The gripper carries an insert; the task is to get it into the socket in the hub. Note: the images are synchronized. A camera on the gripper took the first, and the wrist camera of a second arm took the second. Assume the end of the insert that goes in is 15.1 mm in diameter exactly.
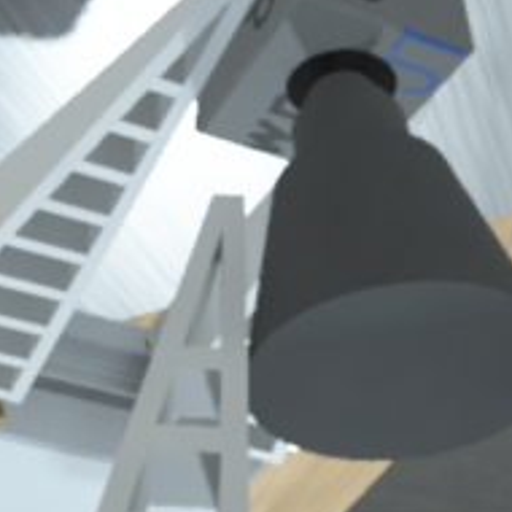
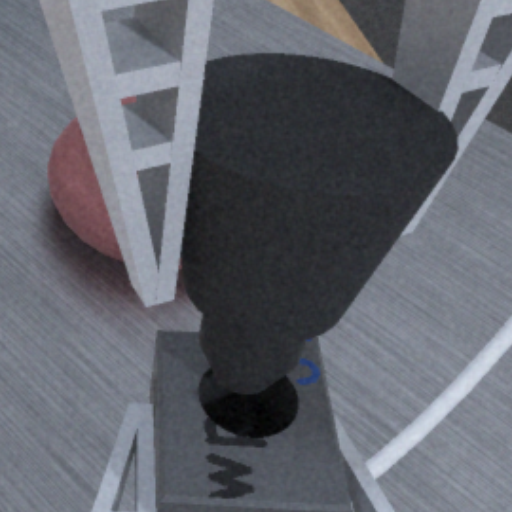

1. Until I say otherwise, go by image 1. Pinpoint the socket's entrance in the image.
(341, 86)
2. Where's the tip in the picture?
(341, 94)
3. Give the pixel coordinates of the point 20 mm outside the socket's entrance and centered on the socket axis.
(352, 204)
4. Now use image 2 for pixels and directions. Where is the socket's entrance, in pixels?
(248, 396)
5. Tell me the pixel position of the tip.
(242, 373)
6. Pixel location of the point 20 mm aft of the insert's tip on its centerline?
(267, 272)
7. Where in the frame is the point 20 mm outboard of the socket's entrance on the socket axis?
(271, 308)
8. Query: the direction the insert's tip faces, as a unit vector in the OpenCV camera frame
[-0.03, 0.77, 0.64]
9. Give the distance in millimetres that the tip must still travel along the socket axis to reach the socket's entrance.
3.3 mm
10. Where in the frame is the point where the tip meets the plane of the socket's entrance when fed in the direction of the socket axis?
(238, 386)
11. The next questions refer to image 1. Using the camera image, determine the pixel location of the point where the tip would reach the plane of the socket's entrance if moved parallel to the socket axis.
(339, 76)
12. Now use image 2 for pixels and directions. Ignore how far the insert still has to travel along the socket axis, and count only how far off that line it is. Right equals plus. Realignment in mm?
1.7 mm
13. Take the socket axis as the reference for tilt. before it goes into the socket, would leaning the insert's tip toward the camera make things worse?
yes
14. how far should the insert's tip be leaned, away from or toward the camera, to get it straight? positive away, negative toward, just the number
+6.1°
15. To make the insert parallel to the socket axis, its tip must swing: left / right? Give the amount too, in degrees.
0.2° right
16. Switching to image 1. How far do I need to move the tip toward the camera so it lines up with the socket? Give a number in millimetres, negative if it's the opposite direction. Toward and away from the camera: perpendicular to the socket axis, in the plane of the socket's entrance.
-2.2
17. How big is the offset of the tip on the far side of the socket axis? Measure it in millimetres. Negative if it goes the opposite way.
-2.2
